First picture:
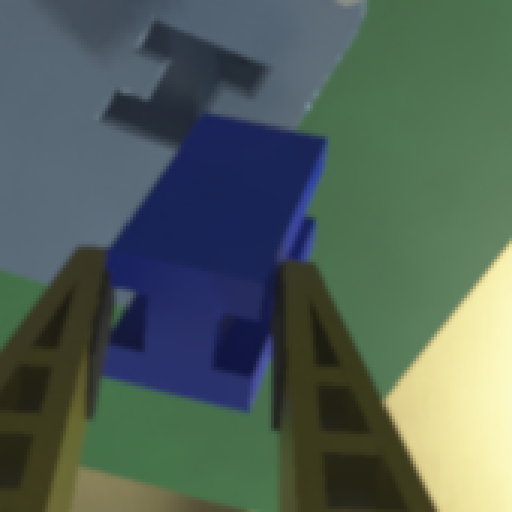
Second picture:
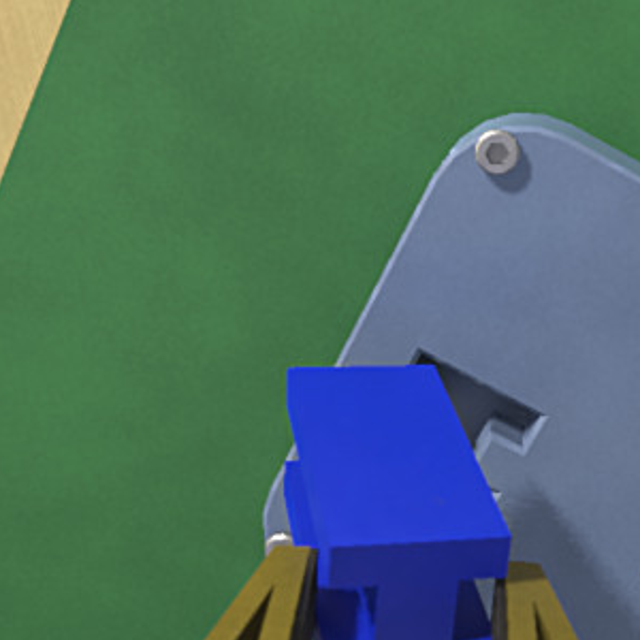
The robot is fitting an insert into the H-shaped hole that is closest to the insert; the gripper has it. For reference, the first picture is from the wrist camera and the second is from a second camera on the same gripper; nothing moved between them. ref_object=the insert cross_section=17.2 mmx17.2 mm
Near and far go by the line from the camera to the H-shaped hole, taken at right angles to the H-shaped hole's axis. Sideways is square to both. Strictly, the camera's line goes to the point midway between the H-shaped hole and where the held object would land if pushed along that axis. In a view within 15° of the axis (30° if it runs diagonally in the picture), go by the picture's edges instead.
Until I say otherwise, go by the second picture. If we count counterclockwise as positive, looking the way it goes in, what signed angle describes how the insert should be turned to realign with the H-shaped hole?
-22.9°

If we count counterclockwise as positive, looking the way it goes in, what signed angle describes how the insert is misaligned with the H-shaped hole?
22.9°

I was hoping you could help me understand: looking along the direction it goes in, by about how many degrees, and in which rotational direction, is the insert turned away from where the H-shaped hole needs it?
22.9° counterclockwise

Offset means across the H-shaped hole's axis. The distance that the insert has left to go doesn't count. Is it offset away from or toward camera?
Toward

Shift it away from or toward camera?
Away

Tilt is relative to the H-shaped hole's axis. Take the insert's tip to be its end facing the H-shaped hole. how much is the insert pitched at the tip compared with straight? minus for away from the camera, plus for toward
+2.1°

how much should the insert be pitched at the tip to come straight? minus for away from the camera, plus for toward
-2.1°

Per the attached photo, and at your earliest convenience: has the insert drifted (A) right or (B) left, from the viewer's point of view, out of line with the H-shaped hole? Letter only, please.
B

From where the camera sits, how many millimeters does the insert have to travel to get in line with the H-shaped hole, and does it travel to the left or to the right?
11.2 mm, to the right

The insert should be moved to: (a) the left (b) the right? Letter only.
b

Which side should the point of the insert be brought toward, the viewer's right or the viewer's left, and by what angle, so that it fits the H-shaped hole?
The viewer's right, 20.4°

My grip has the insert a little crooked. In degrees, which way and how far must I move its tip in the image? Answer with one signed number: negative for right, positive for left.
-20.4°
